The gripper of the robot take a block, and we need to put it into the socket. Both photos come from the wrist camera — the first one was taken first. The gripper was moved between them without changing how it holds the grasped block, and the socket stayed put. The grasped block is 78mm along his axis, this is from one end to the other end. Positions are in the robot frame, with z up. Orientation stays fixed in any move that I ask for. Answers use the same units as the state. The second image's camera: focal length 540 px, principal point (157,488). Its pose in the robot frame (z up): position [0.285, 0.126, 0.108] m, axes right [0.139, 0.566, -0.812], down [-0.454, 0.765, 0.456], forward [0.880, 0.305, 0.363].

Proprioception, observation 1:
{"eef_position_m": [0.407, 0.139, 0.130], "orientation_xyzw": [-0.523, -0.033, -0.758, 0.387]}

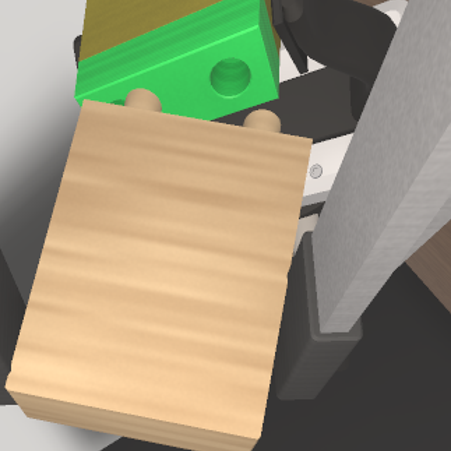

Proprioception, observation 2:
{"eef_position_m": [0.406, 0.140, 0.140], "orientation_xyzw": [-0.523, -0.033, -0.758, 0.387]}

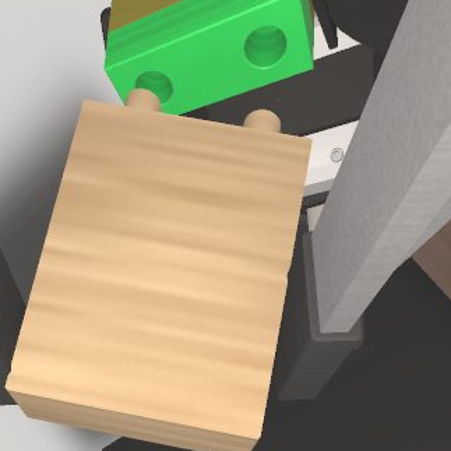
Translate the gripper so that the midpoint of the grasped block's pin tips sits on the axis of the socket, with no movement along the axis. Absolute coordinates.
[0.406, 0.140, 0.140]
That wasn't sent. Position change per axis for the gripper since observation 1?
[-0.001, 0.001, 0.010]
